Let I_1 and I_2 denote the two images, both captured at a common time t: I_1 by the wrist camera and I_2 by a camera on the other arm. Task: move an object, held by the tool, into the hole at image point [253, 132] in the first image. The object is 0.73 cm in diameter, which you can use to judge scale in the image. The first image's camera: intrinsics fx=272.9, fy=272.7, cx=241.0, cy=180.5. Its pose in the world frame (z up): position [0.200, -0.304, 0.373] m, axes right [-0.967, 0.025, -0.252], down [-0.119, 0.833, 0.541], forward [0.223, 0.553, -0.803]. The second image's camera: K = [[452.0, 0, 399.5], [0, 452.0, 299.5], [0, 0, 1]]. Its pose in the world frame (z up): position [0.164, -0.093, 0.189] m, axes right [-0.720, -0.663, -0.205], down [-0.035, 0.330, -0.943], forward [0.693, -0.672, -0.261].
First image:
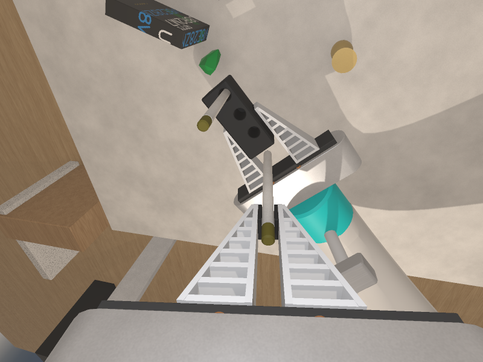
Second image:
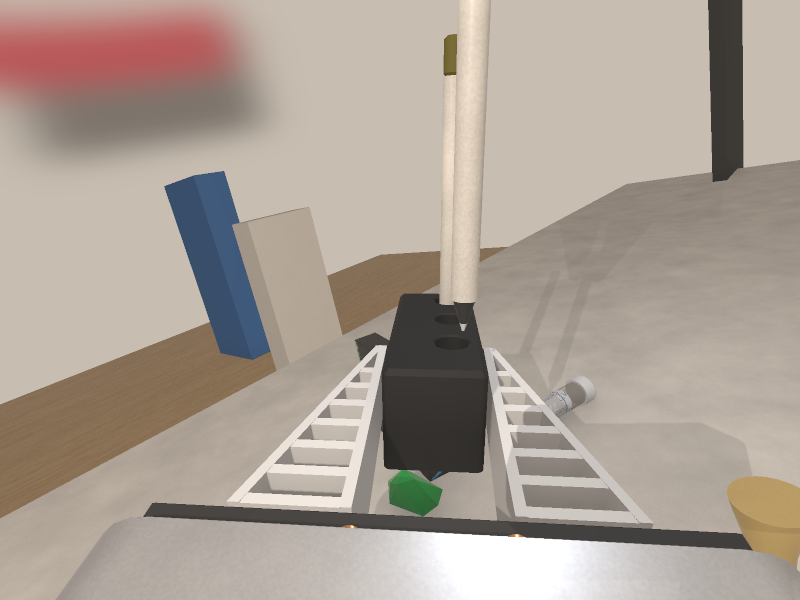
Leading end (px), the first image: (267, 150)
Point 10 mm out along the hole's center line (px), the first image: (253, 135)
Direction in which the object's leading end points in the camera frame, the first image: [0.08, -0.47, 0.88]
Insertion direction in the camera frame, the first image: [0.08, -0.47, 0.88]
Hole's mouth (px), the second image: (451, 341)
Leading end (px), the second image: (463, 330)
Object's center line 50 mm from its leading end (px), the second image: (469, 137)
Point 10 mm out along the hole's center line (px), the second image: (452, 312)
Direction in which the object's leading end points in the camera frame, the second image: [0.01, 0.95, 0.31]
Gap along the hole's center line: 11.7 mm
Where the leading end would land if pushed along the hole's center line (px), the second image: (461, 368)
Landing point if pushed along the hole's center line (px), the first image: (267, 146)
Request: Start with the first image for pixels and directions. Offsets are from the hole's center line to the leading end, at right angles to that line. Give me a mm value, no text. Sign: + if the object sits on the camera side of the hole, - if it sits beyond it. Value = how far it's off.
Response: -13.2
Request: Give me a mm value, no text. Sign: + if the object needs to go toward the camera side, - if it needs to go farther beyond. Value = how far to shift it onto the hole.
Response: 13.2
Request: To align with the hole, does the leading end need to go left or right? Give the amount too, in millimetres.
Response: Left, 13.9 mm
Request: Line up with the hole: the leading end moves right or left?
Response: Left
